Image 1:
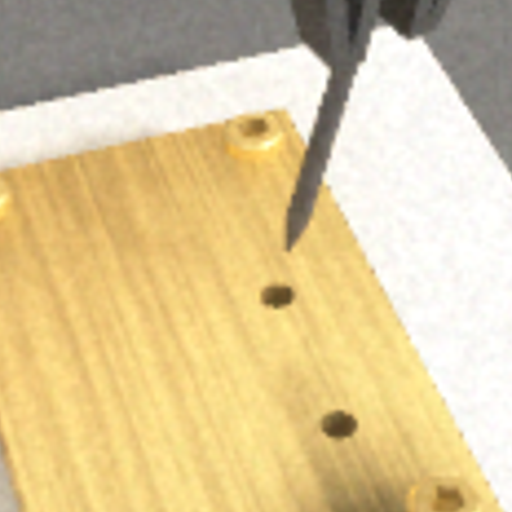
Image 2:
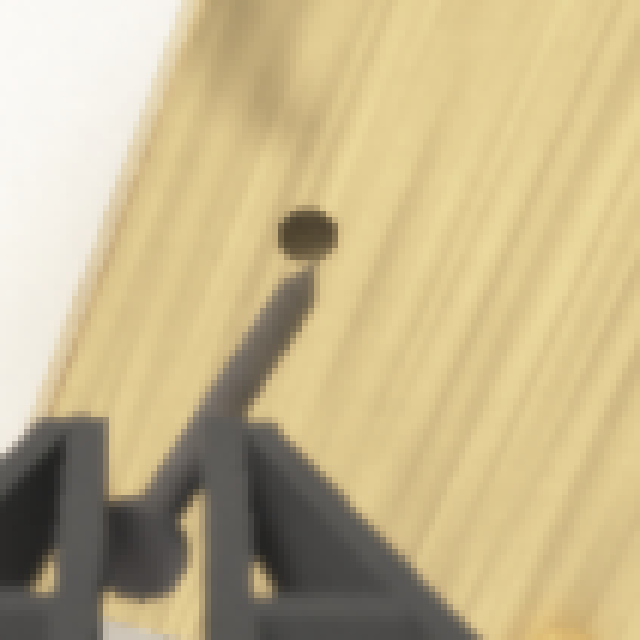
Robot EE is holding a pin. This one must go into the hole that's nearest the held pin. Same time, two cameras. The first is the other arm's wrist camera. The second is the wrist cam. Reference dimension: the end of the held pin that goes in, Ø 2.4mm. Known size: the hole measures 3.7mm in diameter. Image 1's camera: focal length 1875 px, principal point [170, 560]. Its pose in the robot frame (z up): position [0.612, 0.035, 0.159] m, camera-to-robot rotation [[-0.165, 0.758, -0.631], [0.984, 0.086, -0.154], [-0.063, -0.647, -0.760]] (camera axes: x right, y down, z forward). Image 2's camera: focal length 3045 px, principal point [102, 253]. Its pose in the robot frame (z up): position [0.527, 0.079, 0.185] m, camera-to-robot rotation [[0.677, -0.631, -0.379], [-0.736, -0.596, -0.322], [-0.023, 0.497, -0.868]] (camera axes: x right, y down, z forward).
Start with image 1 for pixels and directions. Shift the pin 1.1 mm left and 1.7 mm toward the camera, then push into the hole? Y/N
No. That move goes the wrong way. Tilt the pin's rear end 16.2 degrees left and 9.6 degrees toward the camera, pivoting on its tip. Move the pin 1.1 mm left and 1.7 mm away from the camera. Then guide it straight in.
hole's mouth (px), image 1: [276, 295]
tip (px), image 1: [287, 252]
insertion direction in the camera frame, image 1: [0.06, 0.65, 0.76]
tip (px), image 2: [314, 266]
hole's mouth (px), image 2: [307, 235]
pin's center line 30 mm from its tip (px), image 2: [135, 548]
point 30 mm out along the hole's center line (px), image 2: [329, 532]
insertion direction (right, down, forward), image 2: [0.02, -0.50, 0.87]
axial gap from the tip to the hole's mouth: 7.2 mm
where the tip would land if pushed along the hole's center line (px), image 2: [309, 204]
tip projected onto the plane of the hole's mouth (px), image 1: [288, 307]
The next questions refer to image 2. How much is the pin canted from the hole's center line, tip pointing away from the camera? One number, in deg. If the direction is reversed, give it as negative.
3.5
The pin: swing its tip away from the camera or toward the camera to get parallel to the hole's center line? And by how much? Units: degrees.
toward, 3.5 degrees
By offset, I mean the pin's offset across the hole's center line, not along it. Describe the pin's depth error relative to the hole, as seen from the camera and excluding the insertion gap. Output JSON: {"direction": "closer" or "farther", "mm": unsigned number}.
{"direction": "closer", "mm": 2.1}
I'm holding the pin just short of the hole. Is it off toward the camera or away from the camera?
It's off toward the camera.
